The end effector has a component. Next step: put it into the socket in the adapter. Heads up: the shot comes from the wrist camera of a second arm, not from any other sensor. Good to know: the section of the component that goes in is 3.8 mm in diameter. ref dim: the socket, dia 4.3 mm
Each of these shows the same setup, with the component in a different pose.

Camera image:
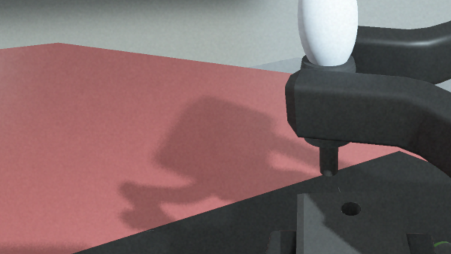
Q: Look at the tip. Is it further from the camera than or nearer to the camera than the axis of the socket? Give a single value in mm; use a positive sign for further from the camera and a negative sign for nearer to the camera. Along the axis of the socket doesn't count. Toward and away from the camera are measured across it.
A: +0.9

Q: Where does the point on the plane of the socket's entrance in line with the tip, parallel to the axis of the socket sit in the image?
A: (329, 205)

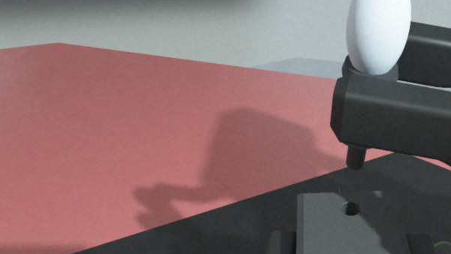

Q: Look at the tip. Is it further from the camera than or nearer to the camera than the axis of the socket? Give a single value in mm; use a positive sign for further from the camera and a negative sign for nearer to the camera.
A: +2.7

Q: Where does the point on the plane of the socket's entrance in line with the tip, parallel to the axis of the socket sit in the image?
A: (353, 200)

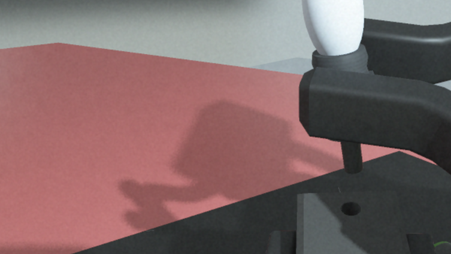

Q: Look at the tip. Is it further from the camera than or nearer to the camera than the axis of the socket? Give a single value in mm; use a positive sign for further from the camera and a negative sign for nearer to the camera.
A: -1.1

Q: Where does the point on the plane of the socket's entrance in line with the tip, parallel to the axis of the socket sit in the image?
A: (352, 212)
